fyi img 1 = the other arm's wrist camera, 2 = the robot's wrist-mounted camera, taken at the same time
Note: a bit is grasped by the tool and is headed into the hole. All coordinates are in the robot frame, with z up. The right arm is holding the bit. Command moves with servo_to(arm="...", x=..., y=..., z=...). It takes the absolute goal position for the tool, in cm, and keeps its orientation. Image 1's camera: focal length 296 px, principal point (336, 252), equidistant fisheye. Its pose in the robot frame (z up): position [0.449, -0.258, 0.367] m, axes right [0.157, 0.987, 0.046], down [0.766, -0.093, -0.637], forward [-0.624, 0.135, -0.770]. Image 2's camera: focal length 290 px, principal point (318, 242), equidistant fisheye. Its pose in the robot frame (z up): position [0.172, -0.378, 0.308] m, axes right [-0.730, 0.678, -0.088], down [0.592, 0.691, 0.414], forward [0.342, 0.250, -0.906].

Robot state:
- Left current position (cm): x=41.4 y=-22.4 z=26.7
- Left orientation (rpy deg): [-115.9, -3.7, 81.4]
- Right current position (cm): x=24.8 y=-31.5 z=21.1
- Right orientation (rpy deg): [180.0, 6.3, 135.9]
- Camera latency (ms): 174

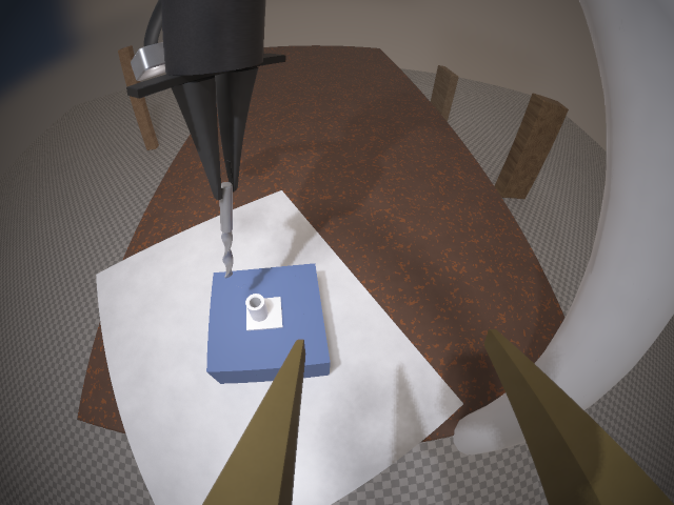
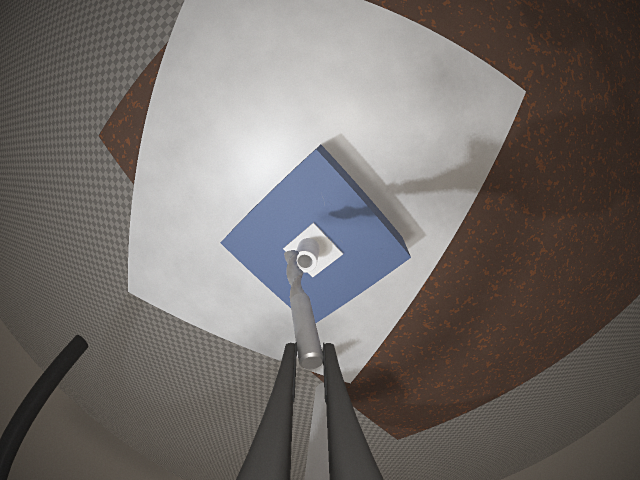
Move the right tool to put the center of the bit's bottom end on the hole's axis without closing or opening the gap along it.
servo_to(arm="right", x=26.2, y=-29.3, z=21.1)
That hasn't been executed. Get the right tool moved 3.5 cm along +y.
servo_to(arm="right", x=24.8, y=-28.0, z=21.1)
